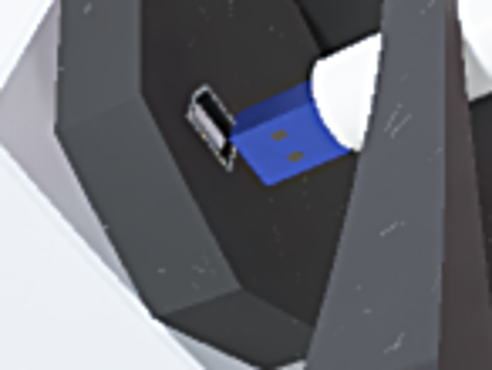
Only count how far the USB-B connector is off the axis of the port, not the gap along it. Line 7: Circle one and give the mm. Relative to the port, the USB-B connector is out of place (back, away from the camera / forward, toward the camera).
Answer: Forward, toward the camera, 6.6 mm
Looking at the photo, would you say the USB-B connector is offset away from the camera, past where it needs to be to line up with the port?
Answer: No
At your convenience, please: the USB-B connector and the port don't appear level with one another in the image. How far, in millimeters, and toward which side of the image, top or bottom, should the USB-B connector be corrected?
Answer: Toward the top, 4.2 mm
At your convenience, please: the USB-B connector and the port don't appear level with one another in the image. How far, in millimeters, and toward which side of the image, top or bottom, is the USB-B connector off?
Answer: Toward the bottom, 4.2 mm
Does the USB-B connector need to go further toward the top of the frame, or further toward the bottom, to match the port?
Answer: Further toward the top
